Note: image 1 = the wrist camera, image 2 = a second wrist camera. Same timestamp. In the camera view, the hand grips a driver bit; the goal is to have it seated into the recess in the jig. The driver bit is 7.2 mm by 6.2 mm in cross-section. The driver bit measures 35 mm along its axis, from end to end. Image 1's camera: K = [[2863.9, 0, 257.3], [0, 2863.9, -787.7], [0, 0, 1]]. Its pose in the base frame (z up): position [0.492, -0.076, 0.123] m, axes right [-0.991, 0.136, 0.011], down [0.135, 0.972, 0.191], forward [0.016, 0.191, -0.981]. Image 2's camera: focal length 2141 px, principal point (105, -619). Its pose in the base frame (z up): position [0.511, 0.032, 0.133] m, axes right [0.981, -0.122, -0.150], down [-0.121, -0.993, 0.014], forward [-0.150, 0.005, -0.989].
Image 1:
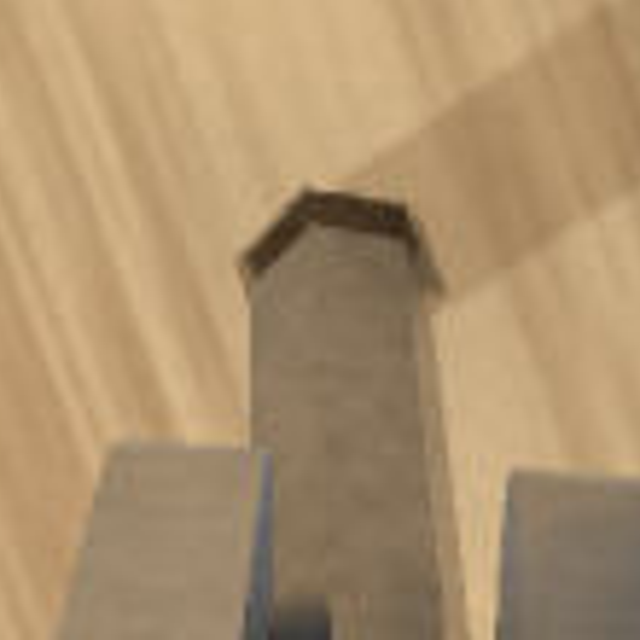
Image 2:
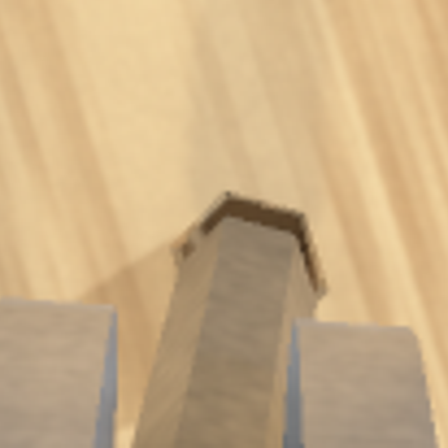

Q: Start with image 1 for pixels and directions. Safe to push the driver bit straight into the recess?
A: Yes. It's lined up and straight, so slide it straight in.
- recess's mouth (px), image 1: (341, 279)
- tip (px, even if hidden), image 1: (340, 299)
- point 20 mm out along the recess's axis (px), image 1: (365, 627)
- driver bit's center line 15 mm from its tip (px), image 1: (356, 553)
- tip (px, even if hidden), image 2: (248, 279)
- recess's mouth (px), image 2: (249, 269)
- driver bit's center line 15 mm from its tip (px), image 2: (221, 424)
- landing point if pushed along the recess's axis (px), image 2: (250, 269)
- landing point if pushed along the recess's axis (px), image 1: (339, 279)
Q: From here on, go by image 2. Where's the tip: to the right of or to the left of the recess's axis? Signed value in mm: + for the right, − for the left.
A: 0.1
